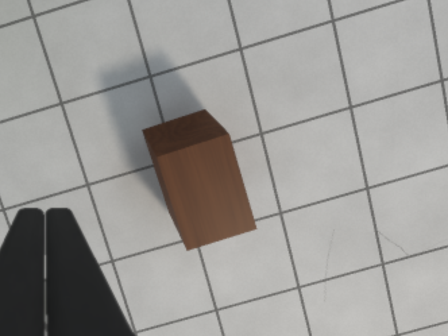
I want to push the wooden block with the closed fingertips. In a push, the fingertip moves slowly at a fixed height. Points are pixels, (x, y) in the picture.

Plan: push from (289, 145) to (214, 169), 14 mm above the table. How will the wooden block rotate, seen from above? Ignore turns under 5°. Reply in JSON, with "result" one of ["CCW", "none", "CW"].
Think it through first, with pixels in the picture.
In the picture, it goes mostly left.
The center of mass is at (196, 176).
The push's line passes through the center of mass.
Pushing left, through the center of mass, slides it with almost no turn.
Answer: {"result": "none"}
